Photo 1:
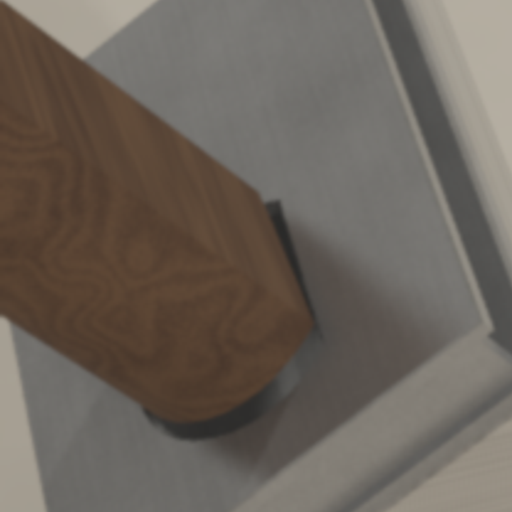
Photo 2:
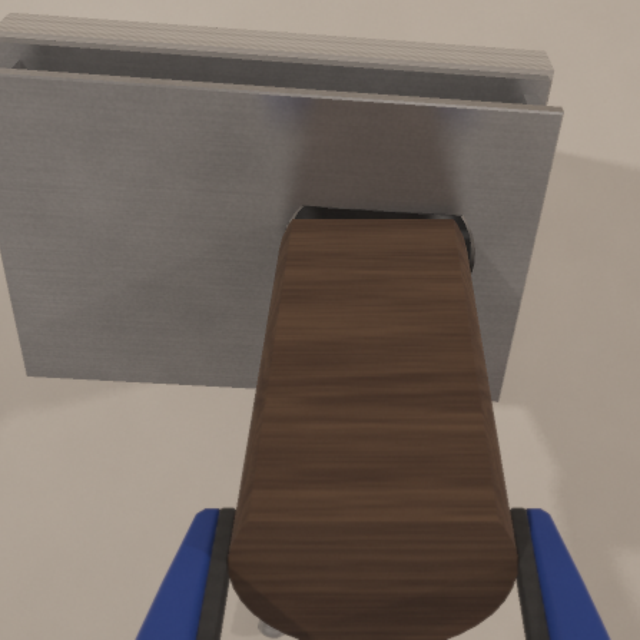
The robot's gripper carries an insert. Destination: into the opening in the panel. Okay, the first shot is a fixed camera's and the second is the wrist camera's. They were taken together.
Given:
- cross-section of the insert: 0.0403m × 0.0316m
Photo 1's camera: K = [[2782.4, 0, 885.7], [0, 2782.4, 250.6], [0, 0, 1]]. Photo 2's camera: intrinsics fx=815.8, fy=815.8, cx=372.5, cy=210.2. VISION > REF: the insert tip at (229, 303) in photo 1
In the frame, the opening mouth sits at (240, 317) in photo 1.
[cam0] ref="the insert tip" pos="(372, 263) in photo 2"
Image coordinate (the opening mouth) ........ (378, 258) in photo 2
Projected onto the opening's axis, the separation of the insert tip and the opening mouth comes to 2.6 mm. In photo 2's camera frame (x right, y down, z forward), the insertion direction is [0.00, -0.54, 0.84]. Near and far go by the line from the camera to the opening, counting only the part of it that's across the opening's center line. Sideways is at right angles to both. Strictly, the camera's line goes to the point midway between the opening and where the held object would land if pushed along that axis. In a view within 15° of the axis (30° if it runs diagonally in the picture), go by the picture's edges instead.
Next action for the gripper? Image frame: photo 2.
Roll the insert 4° clockwise, as seen from its rear end. Move the insert 1 mm right. Then push it straight in.
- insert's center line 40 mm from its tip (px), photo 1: (41, 171)
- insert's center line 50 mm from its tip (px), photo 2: (372, 448)
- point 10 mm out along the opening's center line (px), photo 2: (378, 286)
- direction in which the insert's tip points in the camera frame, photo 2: [0.00, -0.54, 0.84]
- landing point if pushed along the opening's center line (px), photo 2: (372, 256)
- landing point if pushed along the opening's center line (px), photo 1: (240, 311)
